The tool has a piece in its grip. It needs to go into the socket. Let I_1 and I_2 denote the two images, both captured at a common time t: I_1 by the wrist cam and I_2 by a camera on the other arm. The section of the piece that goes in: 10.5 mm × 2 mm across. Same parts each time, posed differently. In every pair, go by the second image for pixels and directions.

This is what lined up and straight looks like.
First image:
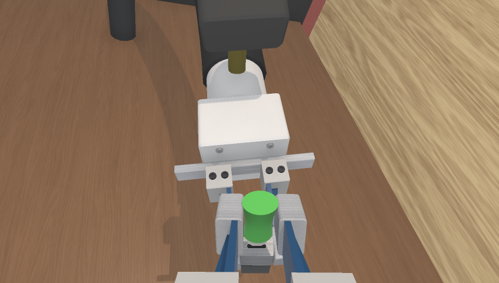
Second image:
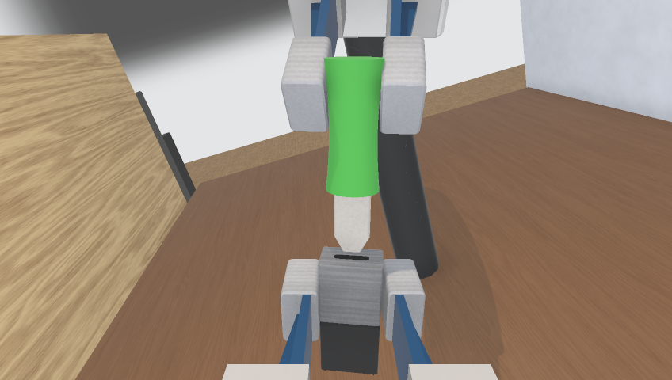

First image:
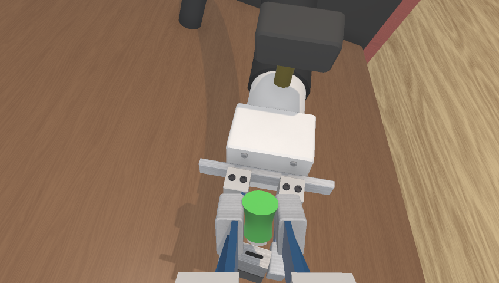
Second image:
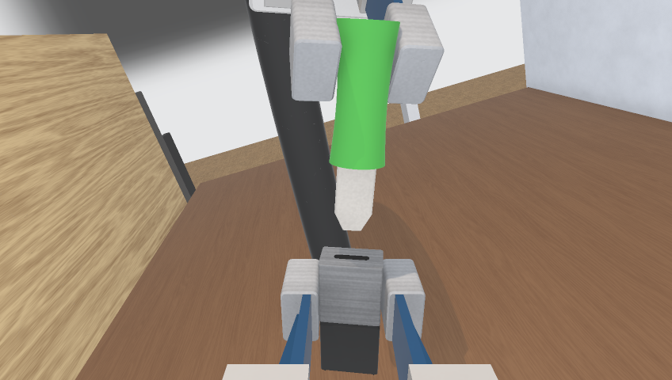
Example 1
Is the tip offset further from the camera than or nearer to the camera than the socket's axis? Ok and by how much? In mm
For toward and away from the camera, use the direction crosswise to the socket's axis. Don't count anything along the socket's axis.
2.5 mm nearer
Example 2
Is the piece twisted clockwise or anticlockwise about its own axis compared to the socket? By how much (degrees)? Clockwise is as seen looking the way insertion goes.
7.3° anticlockwise
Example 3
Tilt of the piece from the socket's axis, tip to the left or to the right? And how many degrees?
3.3° left
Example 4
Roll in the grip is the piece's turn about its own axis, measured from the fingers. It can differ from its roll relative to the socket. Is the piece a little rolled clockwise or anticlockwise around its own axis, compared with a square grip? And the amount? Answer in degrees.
8.5° clockwise
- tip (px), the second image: [351, 229]
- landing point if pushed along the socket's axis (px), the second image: [351, 261]

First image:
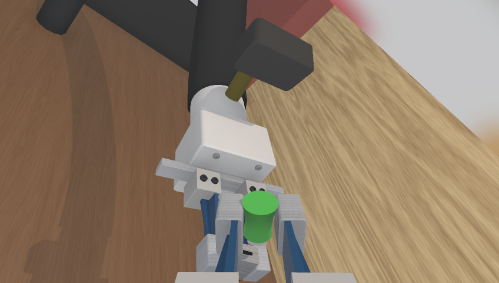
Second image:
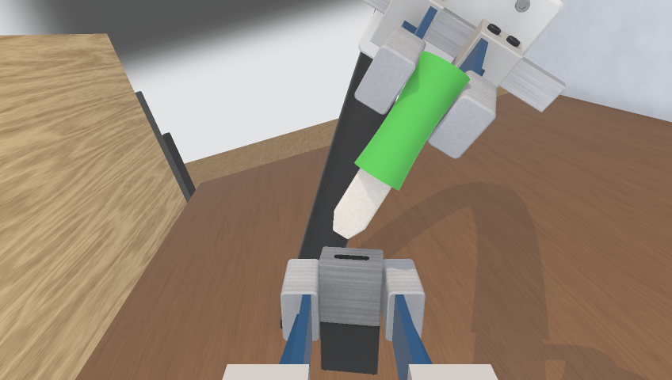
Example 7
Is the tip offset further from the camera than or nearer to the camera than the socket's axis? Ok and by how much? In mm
0.6 mm nearer
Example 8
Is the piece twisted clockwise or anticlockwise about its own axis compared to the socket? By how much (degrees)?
3.5° clockwise
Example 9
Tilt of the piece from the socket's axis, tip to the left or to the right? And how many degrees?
30.7° left
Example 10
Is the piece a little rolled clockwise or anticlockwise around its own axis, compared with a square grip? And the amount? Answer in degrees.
3.5° clockwise
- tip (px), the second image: [340, 234]
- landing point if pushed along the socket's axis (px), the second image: [340, 258]

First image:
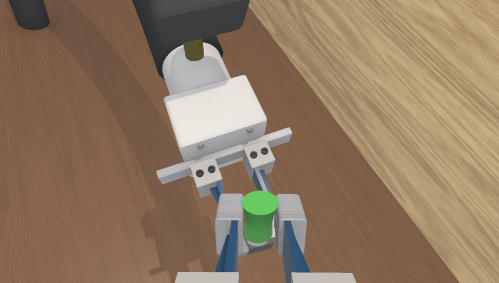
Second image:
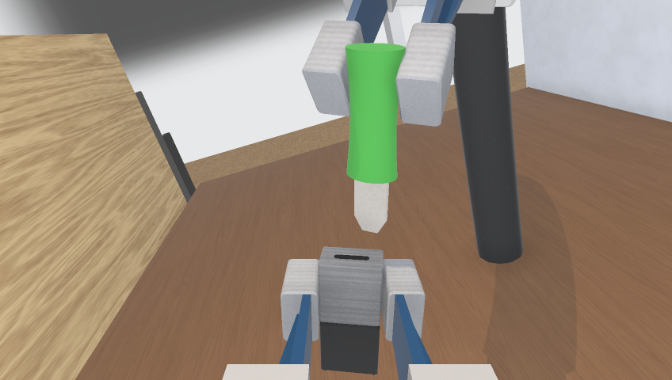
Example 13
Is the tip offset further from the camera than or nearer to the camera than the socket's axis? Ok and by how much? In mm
7.5 mm further
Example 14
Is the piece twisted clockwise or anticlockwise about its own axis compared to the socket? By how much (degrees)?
15.3° clockwise
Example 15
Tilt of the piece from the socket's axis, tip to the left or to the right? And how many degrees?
0.5° right
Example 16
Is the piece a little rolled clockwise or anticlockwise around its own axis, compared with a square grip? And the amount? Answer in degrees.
0.0°
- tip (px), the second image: [370, 230]
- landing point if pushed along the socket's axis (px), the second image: [369, 245]

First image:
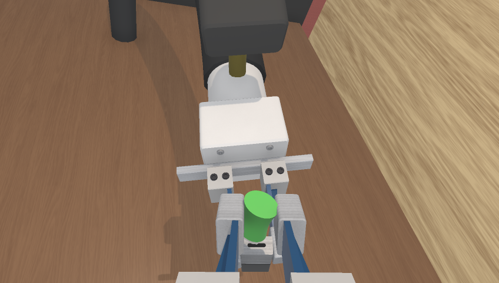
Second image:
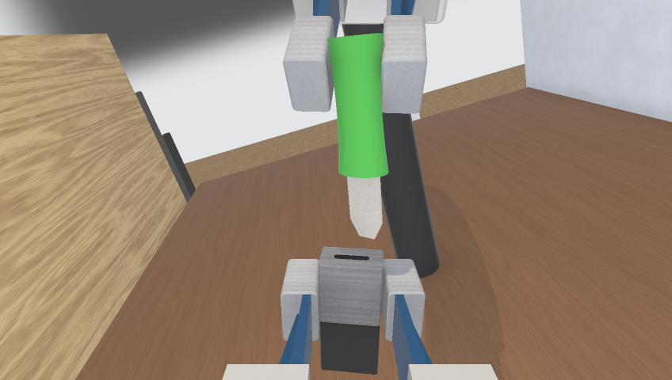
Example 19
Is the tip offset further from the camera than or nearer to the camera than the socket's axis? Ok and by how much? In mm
0.3 mm nearer
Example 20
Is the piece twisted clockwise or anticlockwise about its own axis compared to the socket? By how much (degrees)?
28.5° clockwise
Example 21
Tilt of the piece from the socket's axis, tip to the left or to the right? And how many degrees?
4.9° right
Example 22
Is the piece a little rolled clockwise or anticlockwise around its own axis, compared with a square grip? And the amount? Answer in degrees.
28.6° clockwise
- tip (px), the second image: [367, 236]
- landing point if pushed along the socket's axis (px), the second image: [366, 258]
